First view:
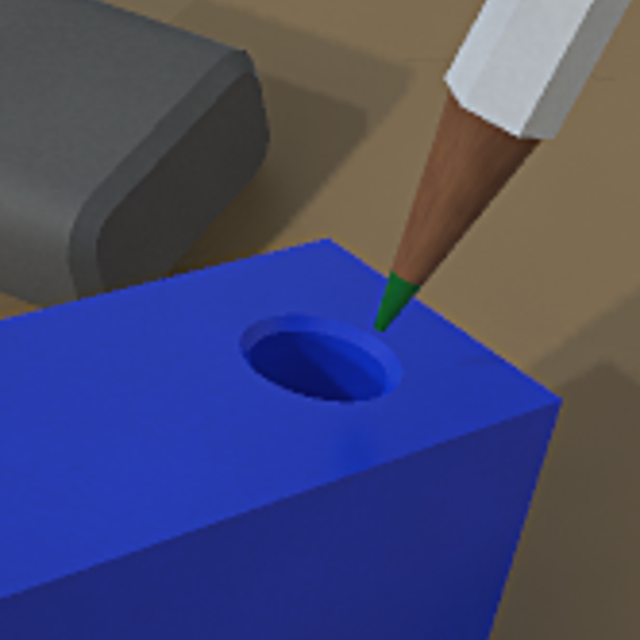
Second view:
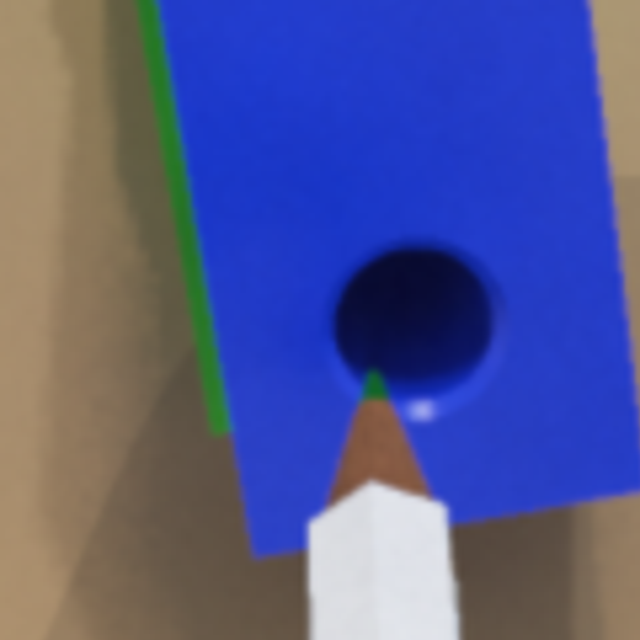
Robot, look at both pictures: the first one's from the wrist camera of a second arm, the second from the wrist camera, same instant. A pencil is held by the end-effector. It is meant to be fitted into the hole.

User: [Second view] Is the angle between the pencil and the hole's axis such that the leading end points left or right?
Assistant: Right
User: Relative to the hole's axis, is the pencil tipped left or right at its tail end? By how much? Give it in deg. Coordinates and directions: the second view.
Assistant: 8 deg left
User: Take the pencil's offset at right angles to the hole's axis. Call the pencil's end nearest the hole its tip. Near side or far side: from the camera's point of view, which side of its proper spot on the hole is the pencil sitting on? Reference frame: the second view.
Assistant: Far side
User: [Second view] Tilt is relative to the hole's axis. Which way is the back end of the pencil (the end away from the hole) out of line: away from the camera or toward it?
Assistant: Away from the camera
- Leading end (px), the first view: (379, 328)
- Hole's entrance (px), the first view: (321, 357)
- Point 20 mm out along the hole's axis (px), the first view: (377, 152)
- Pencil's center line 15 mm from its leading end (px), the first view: (460, 180)
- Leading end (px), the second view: (373, 377)
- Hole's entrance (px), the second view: (415, 329)
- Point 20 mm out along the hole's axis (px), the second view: (445, 411)
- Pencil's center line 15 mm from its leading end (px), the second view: (379, 490)
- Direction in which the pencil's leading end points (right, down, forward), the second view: [-0.04, -0.56, 0.82]
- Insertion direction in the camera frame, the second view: [-0.11, -0.36, 0.93]
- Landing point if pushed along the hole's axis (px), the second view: (367, 359)
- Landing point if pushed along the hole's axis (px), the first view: (366, 374)
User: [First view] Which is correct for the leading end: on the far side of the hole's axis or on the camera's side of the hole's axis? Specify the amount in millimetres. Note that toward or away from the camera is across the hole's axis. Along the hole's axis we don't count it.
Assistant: 1.1 mm to the camera's side
